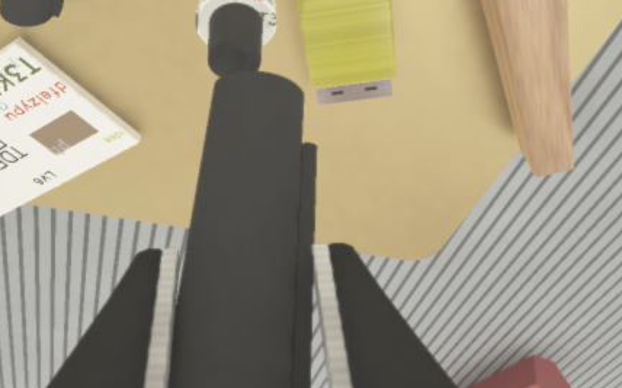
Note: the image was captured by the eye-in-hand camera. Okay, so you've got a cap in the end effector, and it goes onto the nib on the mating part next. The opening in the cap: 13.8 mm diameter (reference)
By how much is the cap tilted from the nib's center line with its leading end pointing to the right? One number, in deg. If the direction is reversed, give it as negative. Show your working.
Leading end at (258, 91)
30 mm back along its center line: (237, 284)
If it were straight, that would be at (261, 260)
The difference has a component of 22.6 px to the left
At about 7.17 px/mm, that's 22.6 / 7.17 = 3.2 mm
Its tail end leans asin(3.2 / 30) = 6° that way, so its leading end points to the right
So: +6
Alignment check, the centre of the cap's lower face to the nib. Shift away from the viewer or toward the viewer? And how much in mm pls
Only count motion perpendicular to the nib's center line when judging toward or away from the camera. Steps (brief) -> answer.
Leading end at (258, 91), nib at (233, 89)
Gap along the axis ≈ 8.2 mm
Pushed straight on, it lands at (258, 60)
Its miss has a component of 29.4 px toward the viewer
Scale that way ≈ 3.64 px/mm
Offset = 29.4 / 3.64 = 8.1 mm
So: away, 8.1 mm
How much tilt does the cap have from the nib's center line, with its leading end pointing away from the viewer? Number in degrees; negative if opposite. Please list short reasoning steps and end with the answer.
If it were straight, the cap would be seen about 46° from end-on
It's seen about 65° from end-on
Its tail end leans 65 - 46 = 19° away from the viewer, so its leading end points toward the viewer
So: -19
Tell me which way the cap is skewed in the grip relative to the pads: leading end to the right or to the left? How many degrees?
right, 8°
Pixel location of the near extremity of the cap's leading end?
(258, 69)
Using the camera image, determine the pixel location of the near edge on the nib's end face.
(233, 82)
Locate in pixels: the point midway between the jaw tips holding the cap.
(245, 252)
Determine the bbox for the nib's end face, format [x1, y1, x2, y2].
[223, 82, 242, 96]
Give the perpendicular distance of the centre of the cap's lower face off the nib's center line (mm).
9.5 mm
